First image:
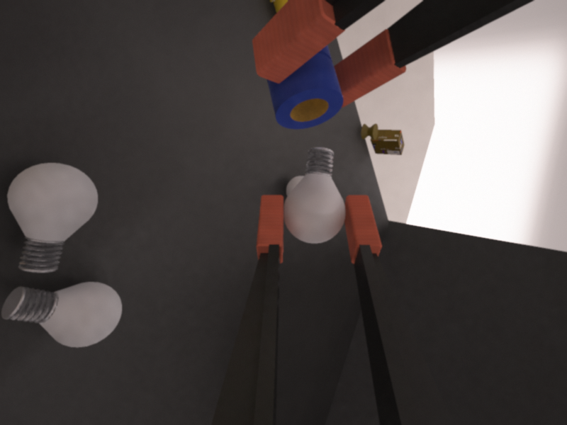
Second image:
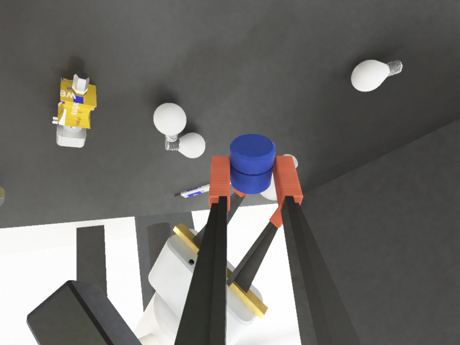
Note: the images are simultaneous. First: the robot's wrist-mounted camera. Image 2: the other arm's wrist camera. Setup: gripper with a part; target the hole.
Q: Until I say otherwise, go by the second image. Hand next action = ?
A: Swing the part's tail end 15° right and 13° toward the camera, pivoting on its leading end. Move the part 2.18 cm left and 2.50 cm toward the camera. Then slide it straight in.
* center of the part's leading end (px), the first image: [321, 152]
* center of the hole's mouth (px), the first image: [309, 110]
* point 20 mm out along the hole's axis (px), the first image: [323, 164]
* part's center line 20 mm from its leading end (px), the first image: [316, 195]
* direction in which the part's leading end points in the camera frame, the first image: [0.13, -0.98, 0.16]
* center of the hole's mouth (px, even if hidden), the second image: [250, 179]
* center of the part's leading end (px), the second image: [289, 160]
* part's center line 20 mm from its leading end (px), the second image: [278, 176]
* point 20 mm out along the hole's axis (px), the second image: [248, 202]
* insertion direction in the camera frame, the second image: [0.00, -0.76, -0.64]
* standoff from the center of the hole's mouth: 0.20 cm
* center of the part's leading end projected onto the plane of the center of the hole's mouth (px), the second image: [290, 158]
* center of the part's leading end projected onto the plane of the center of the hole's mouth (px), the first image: [320, 147]
